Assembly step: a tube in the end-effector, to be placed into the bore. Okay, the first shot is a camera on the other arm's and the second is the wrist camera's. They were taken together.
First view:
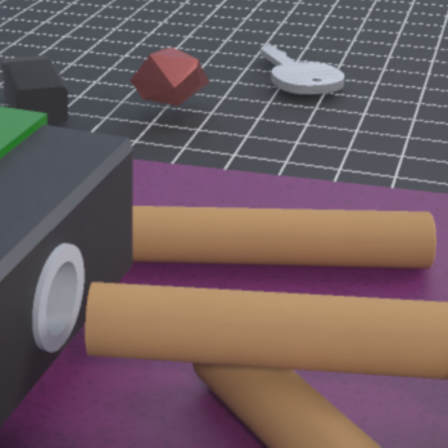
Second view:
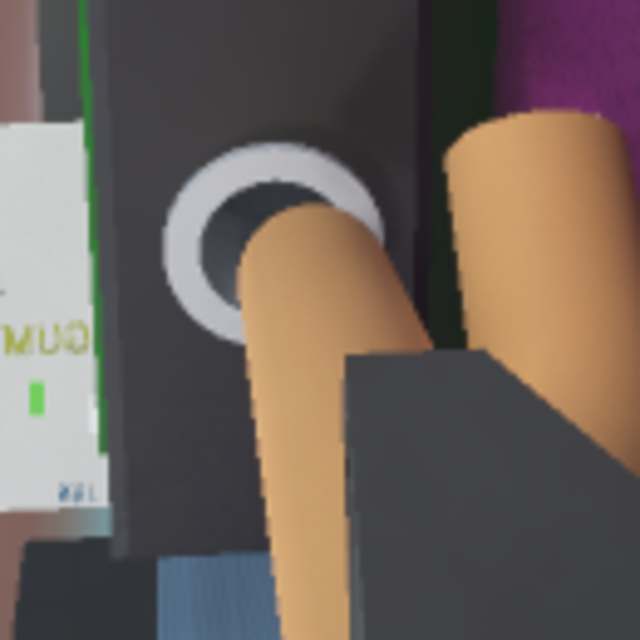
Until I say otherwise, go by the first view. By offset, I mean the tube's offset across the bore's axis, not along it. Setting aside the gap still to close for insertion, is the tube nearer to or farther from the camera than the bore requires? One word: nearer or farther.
farther
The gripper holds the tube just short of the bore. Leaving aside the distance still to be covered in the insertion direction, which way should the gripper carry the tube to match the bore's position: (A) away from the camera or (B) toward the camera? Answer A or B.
B
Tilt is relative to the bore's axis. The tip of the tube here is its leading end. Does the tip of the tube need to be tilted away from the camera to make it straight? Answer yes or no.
yes
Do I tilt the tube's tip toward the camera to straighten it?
No.
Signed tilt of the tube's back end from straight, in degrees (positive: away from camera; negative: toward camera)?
+12°
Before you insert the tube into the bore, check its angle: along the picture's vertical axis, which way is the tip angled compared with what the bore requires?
Down
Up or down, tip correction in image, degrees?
Up 9°
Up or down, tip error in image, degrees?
Down 9°
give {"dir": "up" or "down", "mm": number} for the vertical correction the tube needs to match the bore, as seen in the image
{"dir": "up", "mm": 2.9}
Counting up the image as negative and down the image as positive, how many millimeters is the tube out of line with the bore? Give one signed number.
+2.9 mm
